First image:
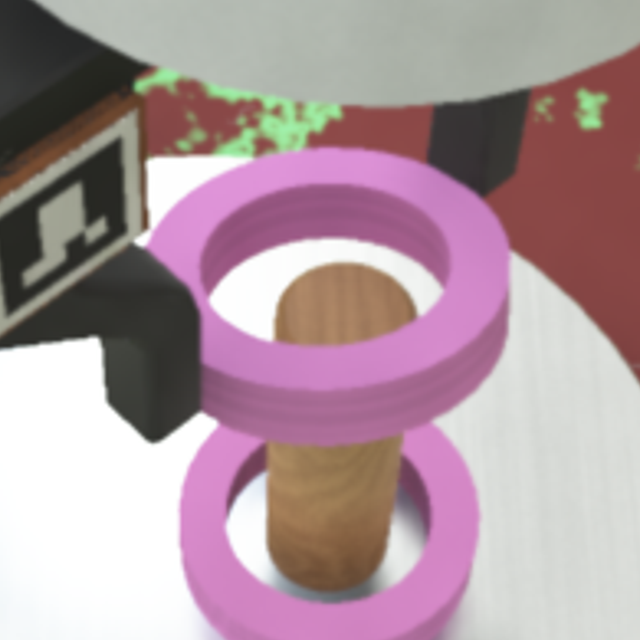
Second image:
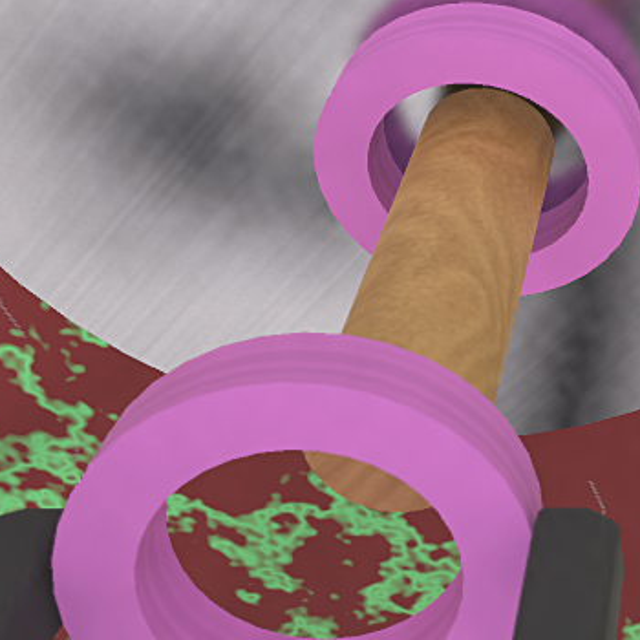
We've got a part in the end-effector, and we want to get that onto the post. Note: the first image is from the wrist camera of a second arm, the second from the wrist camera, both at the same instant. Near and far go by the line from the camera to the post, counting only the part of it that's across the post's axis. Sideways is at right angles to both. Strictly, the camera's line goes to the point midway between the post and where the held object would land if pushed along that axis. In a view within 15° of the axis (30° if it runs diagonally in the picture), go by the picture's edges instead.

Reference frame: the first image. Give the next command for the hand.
Tilt the part's tail end 5° right and 13° toward the camera, pivoting on its leading end. Move the part 4.4 mm away from the camera. Then slide it straight on.
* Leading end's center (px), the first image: (327, 318)
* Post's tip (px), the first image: (347, 313)
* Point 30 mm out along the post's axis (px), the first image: (363, 133)
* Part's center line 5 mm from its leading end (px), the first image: (326, 282)
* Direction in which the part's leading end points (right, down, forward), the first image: [0.02, 0.73, 0.68]
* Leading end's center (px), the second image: (322, 521)
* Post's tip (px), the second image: (387, 462)
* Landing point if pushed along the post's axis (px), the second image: (338, 474)
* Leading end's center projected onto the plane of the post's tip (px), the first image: (325, 346)
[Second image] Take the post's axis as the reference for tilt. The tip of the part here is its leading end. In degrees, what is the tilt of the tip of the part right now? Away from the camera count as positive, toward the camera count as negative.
+14°
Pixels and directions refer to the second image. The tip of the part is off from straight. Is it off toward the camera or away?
away
